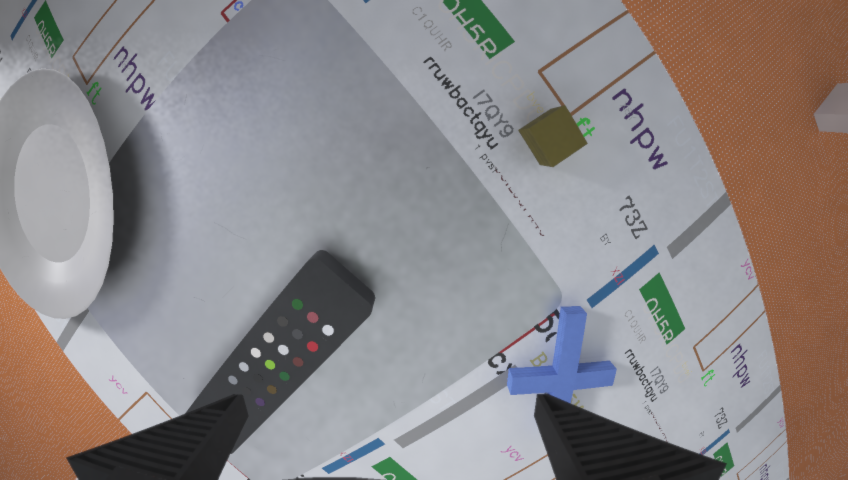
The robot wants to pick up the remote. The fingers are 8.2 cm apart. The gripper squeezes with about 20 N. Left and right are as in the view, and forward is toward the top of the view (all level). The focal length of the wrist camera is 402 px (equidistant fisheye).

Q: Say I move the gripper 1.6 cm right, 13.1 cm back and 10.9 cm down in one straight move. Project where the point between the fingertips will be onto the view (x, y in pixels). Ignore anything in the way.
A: (429, 465)

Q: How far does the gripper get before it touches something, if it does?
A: All the way

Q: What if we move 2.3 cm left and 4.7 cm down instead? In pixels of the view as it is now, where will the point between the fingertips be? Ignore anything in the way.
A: (334, 335)

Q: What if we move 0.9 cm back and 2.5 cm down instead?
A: (392, 390)
